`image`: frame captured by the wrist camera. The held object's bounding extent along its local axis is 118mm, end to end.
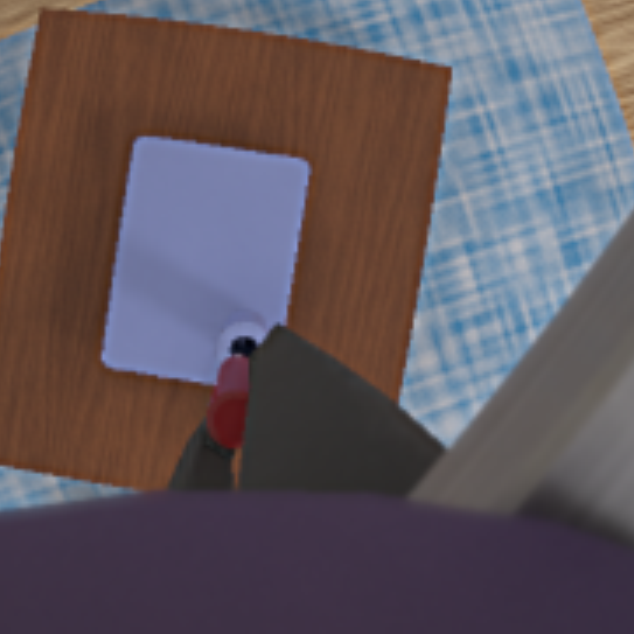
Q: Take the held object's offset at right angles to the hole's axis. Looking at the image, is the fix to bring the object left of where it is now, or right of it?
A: The fix is to bring it right.
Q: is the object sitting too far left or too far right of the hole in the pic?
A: too far left
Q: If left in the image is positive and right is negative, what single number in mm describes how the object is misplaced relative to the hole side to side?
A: +1.8 mm
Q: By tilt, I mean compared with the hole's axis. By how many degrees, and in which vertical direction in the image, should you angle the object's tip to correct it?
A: 3° up
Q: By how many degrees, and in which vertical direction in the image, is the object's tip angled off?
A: 3° down
